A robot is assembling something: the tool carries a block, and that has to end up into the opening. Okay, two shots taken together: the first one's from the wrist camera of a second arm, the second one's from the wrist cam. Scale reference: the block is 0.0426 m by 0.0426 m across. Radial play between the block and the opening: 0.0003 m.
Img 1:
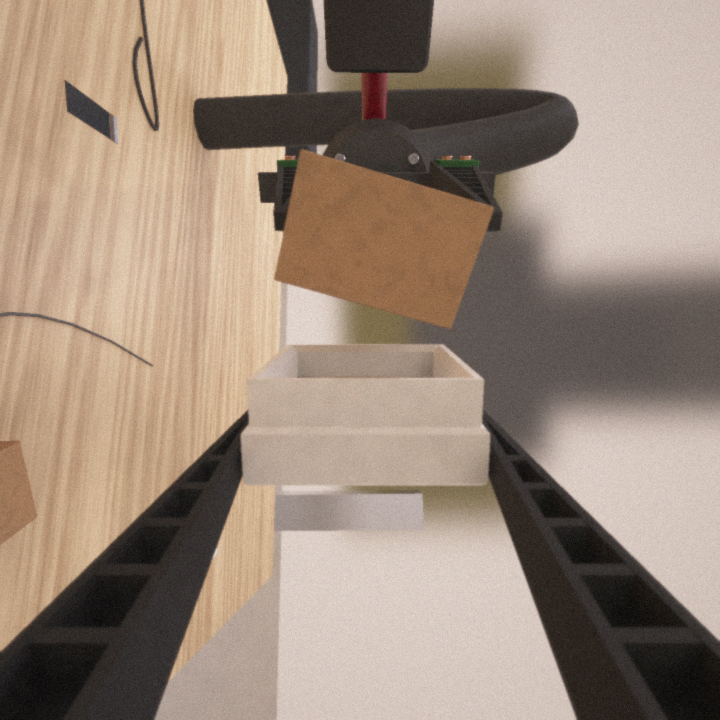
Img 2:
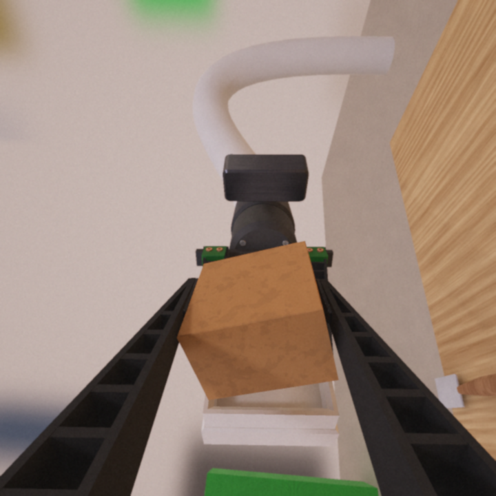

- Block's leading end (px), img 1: [365, 287]
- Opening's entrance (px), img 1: [365, 358]
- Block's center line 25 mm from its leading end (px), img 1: [391, 195]
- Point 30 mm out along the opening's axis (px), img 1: [365, 243]
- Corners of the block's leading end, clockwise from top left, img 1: [273, 280], [302, 256], [430, 292], [450, 329]
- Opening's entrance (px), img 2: [268, 354]
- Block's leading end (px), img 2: [270, 342]
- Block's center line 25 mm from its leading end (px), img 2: [253, 289]
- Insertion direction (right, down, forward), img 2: [0.01, 0.80, 0.59]
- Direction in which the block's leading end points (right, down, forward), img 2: [0.27, 0.86, 0.42]
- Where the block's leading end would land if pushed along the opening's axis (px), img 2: [269, 369]
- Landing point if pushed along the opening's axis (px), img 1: [365, 353]

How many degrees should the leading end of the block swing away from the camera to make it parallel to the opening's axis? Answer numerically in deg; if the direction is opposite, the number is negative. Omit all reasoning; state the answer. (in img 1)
-10.1

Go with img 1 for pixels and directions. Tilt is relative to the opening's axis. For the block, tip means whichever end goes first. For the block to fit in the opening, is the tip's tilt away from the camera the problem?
Yes

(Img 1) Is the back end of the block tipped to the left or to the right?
right

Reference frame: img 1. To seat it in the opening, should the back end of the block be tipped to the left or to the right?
left

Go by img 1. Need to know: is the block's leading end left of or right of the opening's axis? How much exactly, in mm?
0 mm

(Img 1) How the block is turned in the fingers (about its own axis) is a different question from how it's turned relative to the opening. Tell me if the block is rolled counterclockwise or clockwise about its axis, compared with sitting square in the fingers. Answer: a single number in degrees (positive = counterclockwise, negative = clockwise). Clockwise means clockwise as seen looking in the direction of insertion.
-1.4

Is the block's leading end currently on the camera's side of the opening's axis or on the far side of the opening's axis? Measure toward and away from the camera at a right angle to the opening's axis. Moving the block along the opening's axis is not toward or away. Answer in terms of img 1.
Far side

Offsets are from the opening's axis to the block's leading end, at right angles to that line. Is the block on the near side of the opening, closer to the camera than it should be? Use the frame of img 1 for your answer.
No

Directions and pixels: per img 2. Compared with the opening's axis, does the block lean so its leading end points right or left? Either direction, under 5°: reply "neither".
Right
